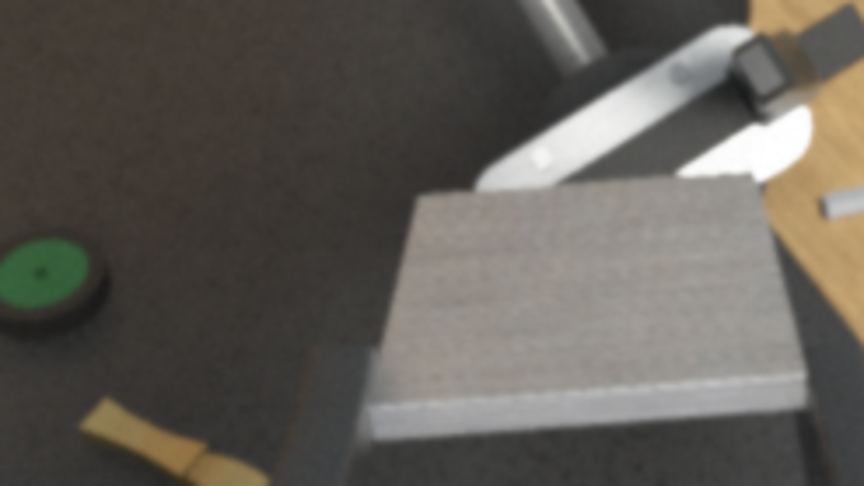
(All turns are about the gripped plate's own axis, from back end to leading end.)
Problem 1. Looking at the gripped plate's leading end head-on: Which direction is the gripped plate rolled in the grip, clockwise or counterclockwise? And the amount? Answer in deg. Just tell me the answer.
Clockwise, 5°

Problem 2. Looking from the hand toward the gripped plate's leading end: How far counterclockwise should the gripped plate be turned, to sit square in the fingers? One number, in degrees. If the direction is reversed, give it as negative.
-5

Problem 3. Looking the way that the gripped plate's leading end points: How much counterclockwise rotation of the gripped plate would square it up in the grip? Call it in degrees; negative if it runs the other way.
-5
